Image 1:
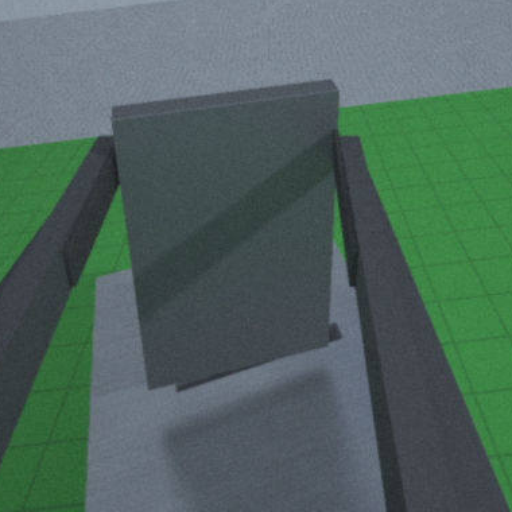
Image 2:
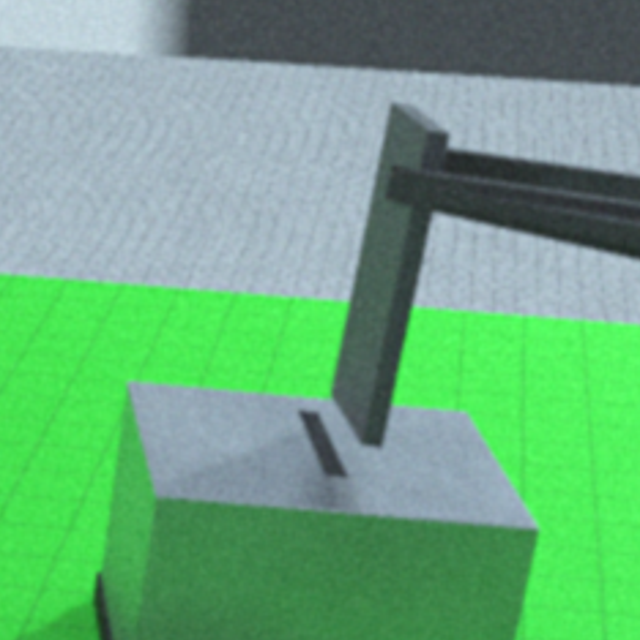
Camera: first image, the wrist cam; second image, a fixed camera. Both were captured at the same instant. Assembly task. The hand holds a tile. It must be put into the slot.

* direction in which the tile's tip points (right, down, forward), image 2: [-0.16, 0.93, 0.33]

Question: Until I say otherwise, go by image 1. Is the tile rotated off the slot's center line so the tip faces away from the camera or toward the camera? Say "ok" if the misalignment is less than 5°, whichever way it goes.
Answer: ok

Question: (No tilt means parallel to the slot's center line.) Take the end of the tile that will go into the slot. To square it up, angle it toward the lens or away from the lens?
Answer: Toward the lens
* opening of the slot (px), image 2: [321, 442]
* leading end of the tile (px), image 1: [239, 358]
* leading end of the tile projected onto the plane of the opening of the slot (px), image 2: [349, 453]

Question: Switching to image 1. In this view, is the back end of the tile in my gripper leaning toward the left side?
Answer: No

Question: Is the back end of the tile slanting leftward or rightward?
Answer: It slants rightward.

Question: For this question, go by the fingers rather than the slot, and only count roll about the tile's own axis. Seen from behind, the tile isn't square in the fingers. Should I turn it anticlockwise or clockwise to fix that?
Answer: clockwise

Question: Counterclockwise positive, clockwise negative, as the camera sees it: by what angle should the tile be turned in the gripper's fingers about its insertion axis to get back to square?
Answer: -15°

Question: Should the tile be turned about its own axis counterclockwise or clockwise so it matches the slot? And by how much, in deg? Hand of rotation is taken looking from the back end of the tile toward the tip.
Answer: counterclockwise, 1°
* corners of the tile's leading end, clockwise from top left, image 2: [329, 395], [349, 398], [382, 448], [361, 445]
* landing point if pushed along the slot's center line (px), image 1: [243, 382]
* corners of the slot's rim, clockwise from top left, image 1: [174, 373], [335, 321], [343, 338], [176, 392]
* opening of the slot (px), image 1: [260, 355]
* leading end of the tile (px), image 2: [355, 420]
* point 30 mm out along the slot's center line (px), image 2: [338, 345]

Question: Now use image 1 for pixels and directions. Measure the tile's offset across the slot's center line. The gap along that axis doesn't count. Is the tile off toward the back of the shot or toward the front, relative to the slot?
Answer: Toward the front

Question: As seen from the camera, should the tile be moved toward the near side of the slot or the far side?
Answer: far
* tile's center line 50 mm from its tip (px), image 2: [391, 251]
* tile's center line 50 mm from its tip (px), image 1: [234, 225]

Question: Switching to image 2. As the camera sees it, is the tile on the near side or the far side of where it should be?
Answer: the near side

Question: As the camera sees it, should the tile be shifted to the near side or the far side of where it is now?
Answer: the far side
